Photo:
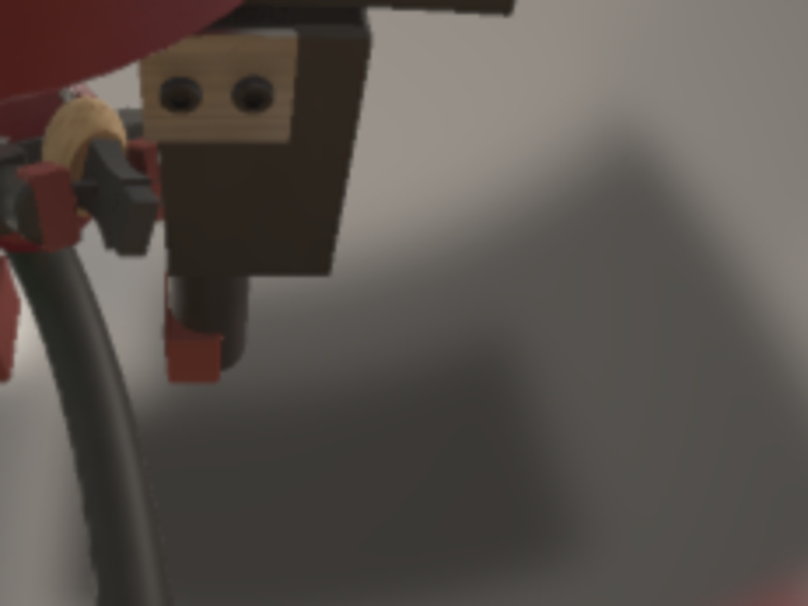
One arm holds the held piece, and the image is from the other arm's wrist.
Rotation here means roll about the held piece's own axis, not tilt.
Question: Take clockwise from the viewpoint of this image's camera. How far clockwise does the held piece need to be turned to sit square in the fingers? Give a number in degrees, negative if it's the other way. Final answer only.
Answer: -16
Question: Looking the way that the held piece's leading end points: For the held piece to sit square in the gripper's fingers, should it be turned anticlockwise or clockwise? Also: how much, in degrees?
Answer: Clockwise, 16°
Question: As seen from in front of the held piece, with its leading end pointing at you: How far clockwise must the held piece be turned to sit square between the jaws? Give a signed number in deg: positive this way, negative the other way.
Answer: -16
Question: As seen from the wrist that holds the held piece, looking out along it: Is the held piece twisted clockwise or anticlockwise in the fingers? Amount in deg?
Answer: Anticlockwise, 16°
